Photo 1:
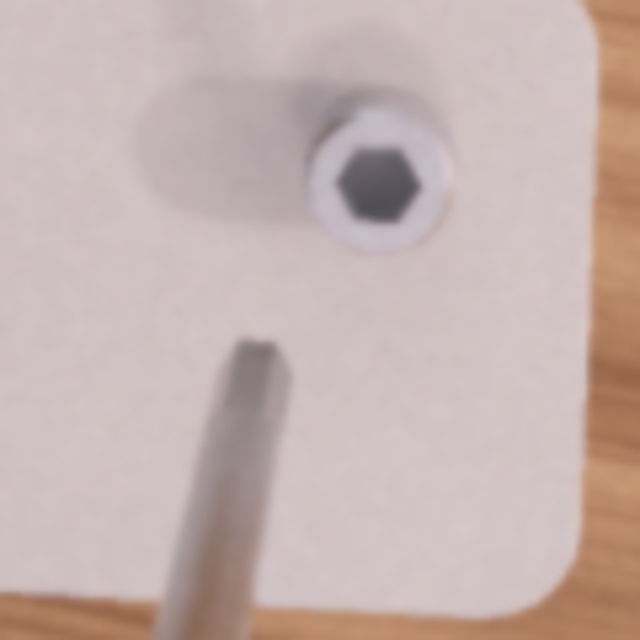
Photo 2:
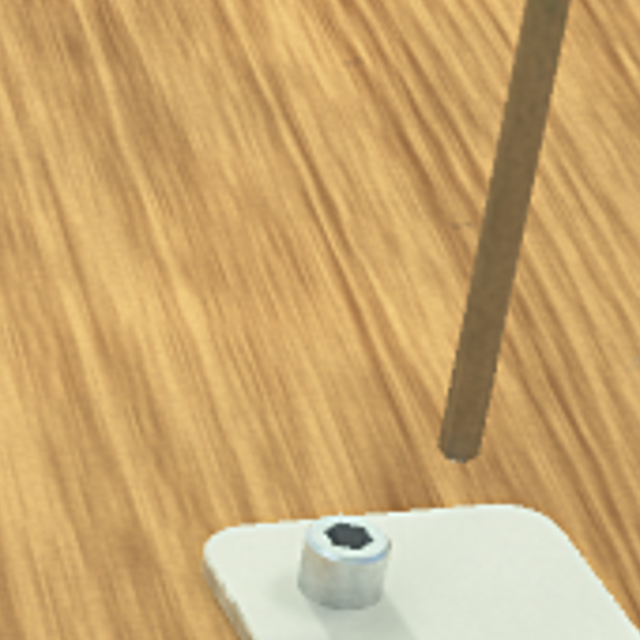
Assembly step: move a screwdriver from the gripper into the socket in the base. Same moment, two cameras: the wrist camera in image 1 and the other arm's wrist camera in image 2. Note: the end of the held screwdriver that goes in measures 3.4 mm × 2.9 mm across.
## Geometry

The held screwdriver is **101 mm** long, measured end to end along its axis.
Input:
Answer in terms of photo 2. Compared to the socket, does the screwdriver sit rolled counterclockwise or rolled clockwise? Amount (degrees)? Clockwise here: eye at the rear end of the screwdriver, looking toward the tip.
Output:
1 deg clockwise
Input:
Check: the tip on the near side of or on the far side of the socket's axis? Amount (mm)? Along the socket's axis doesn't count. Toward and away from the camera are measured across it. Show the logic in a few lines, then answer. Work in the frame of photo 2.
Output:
Photo 2: tip at (457, 453), socket at (348, 536)
Photo 1: tip at (256, 370), socket at (378, 184)
Let g be the gap along the axis, d the offset away from photo 2's camera, and s the offset to the right in photo 2
s ≈ 7.5 mm
In photo 2 it looks 8.2 mm out along the axis: 0.84 g + 0.54 d - 0.01 s = 8.2
In photo 1 it looks -4.4 mm across the axis (right is positive): 0.92 d - 0.39 s = -4.4
Solving: g = 10.9 mm, d = -1.6 mm
Answer: 1.6 mm to the near side
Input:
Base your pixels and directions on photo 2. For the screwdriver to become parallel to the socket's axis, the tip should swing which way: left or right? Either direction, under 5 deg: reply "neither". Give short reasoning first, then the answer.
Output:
Tip at (457, 453)
30 mm back along its center line: (522, 127)
If it were straight, that would be at (522, 127)
The difference has a component of 0.0 px left
At about 13.15 px/mm, that's 0.0 / 13.15 = 0.0 mm
Its rear end leans asin(0.0 / 30) = 0° that way
Answer: neither
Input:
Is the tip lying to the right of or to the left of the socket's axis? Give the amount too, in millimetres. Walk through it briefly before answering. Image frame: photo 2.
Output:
Tip at (457, 453), socket at (348, 536)
Gap along the axis ≈ 10.8 mm
Pushed straight in, it lands at (435, 563)
Its miss has a component of 90.6 px right
Scale that way ≈ 12.16 px/mm
Offset = 90.6 / 12.16 = 7.5 mm
Answer: 7.5 mm right
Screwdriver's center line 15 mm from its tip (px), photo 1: (232, 485)
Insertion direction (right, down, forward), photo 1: [0.09, -0.13, 0.99]
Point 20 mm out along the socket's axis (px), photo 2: (386, 331)
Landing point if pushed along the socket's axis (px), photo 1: (270, 299)
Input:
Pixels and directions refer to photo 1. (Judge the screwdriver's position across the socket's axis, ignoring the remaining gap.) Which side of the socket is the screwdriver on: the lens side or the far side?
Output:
the far side
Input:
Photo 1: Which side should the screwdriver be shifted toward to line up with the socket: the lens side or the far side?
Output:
the lens side
